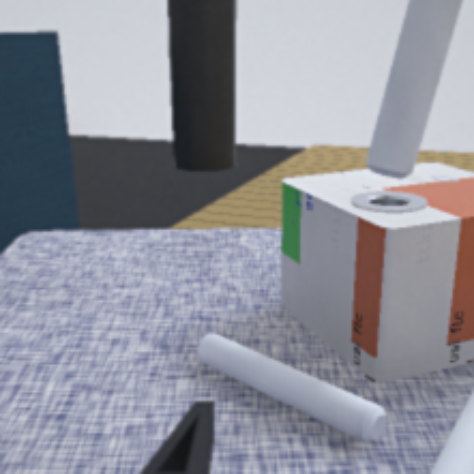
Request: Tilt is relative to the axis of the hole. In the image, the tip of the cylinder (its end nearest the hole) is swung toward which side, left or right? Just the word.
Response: left
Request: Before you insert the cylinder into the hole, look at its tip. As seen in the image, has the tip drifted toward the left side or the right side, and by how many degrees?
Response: The left side, 11.5 degrees
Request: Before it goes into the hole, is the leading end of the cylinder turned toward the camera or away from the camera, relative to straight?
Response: toward
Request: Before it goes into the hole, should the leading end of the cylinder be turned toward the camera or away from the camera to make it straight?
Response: away
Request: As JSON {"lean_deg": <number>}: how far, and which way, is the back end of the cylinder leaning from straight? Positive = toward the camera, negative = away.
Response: {"lean_deg": -6.2}
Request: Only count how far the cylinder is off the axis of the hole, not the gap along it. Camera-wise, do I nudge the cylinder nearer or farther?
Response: farther
